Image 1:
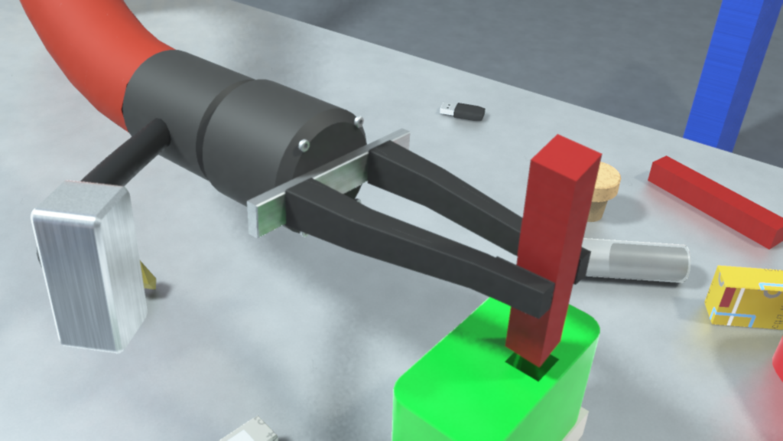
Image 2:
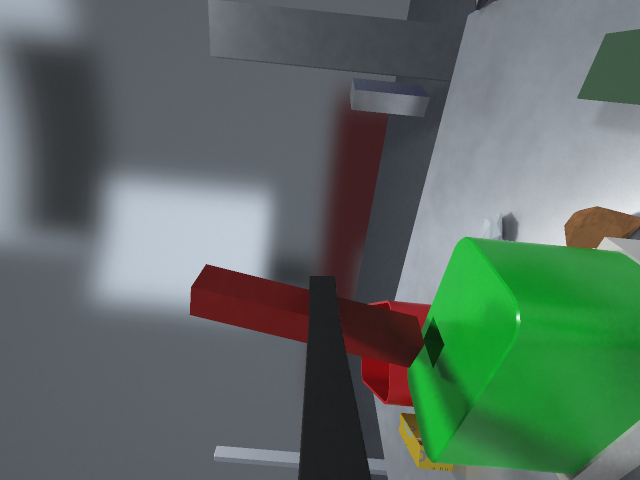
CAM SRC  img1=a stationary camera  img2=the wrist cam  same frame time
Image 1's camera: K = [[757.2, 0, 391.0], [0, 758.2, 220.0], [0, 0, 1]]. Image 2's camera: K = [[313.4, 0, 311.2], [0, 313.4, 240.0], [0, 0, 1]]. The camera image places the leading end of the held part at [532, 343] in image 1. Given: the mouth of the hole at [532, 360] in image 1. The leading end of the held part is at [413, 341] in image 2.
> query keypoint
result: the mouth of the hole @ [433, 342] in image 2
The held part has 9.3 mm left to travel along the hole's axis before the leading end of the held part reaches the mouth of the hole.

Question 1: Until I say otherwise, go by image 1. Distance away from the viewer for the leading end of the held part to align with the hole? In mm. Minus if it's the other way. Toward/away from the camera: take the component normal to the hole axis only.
-0.4
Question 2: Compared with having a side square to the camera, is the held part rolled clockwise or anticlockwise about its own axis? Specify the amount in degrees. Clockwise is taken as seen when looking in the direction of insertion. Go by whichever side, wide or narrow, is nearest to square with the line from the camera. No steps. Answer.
24 degrees clockwise
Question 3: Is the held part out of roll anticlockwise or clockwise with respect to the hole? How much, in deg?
1 degree anticlockwise
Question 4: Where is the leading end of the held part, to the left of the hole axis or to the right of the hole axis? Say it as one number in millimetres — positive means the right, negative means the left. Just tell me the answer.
-0.9
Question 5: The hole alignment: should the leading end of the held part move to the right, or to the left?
Right
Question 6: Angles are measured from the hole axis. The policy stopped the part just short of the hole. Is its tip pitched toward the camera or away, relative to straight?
Its tip is pitched away from the camera.
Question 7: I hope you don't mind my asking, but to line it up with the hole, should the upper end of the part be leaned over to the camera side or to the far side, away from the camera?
Far side
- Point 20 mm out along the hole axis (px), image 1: [538, 325]
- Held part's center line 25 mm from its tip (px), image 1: [539, 305]
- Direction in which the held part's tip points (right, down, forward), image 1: [0.03, 0.70, 0.71]
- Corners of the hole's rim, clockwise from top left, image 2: [433, 316], [444, 344], [433, 368], [423, 339]
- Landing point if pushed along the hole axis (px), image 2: [433, 343]
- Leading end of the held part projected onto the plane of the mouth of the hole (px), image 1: [529, 359]
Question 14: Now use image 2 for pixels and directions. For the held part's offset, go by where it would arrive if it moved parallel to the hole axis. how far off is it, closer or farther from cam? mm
closer, 0.7 mm
